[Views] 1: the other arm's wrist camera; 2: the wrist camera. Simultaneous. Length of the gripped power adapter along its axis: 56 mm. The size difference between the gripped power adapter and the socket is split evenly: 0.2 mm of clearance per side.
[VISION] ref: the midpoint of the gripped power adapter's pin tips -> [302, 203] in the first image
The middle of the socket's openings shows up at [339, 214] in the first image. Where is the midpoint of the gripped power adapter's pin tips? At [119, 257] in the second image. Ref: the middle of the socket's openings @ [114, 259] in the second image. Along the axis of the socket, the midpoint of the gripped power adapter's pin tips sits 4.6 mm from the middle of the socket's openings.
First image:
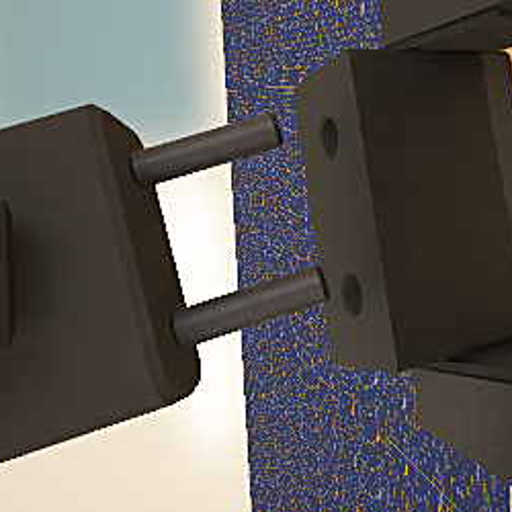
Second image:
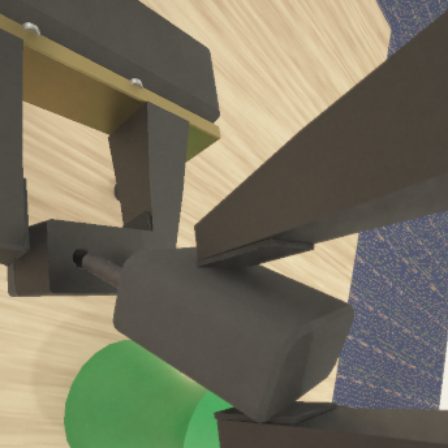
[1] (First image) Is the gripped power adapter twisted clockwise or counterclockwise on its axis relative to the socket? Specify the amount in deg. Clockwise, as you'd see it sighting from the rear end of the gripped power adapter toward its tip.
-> 6° counterclockwise
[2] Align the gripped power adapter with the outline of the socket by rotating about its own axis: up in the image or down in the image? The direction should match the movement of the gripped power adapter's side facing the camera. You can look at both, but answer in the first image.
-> down
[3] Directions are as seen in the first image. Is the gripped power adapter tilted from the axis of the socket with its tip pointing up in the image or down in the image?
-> up
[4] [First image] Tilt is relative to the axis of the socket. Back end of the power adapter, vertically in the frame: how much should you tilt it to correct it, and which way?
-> 11°, up
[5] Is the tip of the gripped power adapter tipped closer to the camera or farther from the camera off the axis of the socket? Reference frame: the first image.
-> closer
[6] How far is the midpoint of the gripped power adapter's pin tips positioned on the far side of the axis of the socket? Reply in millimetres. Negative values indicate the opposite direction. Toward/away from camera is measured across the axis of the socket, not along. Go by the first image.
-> 0.1
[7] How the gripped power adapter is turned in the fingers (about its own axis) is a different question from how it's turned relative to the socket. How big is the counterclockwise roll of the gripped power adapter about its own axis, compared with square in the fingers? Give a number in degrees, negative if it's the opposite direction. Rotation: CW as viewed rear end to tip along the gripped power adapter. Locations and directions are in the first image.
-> 10
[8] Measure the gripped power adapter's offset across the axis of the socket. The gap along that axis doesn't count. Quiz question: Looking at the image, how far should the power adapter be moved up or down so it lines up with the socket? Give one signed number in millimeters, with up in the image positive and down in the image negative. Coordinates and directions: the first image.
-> -1.8 mm
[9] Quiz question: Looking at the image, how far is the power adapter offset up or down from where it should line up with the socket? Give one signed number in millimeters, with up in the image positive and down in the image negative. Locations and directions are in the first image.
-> +1.8 mm
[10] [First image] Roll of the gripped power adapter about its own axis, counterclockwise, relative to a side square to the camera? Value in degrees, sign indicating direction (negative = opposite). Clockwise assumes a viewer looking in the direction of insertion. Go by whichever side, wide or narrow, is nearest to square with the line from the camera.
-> 9
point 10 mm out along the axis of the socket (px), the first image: [259, 224]
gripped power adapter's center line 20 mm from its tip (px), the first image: [132, 256]
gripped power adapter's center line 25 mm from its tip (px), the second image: [193, 297]
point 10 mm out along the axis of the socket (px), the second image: [138, 256]
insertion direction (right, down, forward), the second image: [-0.73, 0.01, 0.68]
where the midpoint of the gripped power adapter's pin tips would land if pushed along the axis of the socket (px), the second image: [108, 259]
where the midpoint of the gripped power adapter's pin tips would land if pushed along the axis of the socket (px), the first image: [337, 199]
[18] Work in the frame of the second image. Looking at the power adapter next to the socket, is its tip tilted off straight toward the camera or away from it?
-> Its tip is tilted off toward the camera.
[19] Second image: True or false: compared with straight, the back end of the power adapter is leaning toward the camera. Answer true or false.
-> false
